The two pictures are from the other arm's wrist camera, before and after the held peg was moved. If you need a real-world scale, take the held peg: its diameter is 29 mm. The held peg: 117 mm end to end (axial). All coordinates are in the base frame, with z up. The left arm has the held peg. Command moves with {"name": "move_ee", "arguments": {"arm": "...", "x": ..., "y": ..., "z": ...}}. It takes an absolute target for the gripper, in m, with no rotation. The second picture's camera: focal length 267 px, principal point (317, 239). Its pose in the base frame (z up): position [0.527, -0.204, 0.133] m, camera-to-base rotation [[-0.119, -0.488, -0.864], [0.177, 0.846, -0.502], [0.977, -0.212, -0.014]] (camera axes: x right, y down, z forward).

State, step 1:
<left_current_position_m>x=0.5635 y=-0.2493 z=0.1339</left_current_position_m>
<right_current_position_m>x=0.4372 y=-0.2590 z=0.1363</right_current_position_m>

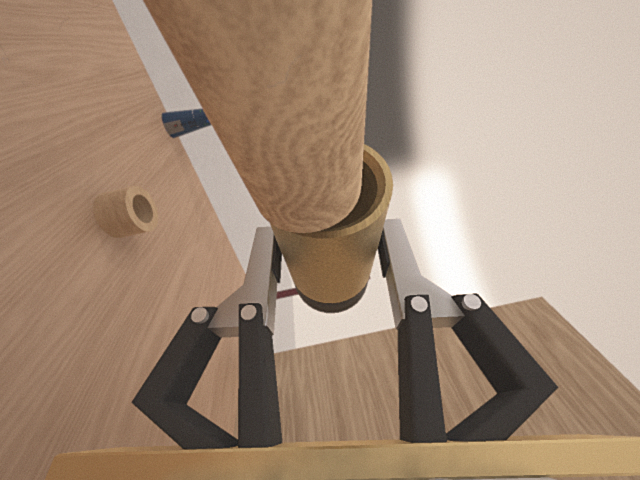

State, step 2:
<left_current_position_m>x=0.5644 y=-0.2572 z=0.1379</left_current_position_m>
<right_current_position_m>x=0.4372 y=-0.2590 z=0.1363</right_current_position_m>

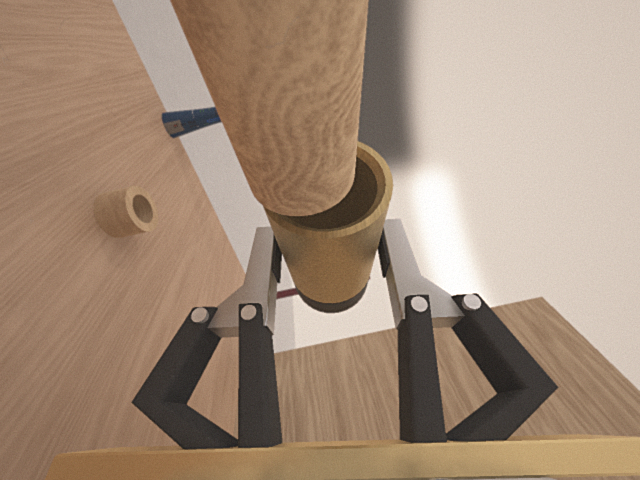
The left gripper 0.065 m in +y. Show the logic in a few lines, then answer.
Now at x=0.5644 y=-0.2572 z=0.1379
Move by x=0.0000 y=0.0650 z=0.0000
x: 0.5644 + 0.0000 = 0.5644
y: -0.2572 + 0.0650 = -0.1922
z: 0.1379 + 0.0000 = 0.1379
So: {"name": "move_ee", "arguments": {"arm": "left", "x": 0.5644, "y": -0.1922, "z": 0.1379}}

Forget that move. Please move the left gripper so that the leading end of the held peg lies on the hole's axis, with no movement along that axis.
{"name": "move_ee", "arguments": {"arm": "left", "x": 0.5641, "y": -0.2562, "z": 0.1442}}
